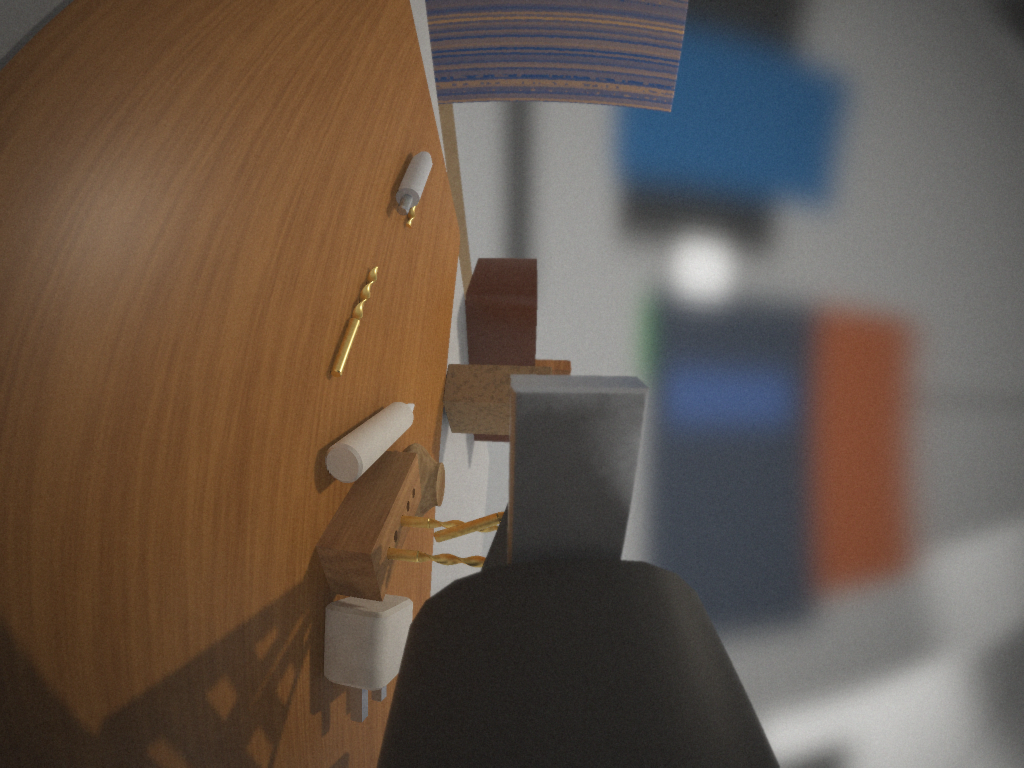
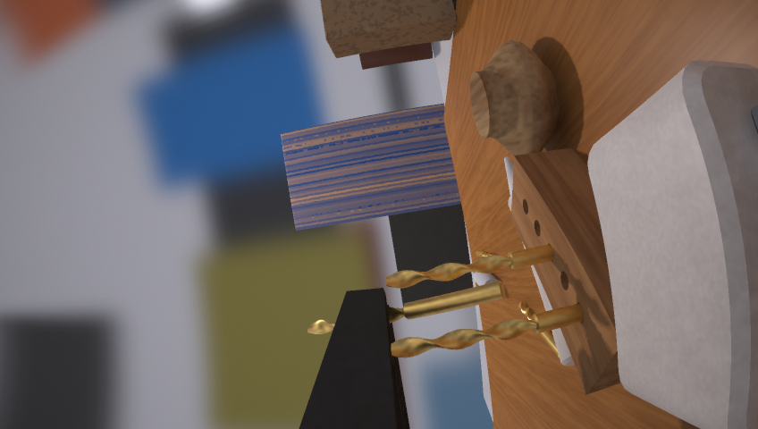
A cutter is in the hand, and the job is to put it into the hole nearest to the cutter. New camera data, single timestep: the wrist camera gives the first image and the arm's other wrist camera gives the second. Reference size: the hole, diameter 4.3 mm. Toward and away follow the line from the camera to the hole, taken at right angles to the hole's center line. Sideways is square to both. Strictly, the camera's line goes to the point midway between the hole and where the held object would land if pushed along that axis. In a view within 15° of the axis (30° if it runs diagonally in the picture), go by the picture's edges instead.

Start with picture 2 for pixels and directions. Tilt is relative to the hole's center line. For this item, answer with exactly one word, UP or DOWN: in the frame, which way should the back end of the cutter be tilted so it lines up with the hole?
UP

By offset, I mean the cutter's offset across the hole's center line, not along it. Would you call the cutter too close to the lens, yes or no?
No

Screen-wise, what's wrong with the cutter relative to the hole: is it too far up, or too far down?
It's too far up on the screen.

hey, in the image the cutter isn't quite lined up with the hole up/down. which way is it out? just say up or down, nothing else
up

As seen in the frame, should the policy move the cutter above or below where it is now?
Below

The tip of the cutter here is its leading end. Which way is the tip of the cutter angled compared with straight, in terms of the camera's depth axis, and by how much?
Toward the camera, 21.1°

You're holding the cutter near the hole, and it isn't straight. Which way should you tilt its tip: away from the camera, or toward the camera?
away

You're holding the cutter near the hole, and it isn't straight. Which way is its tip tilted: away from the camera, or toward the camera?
toward
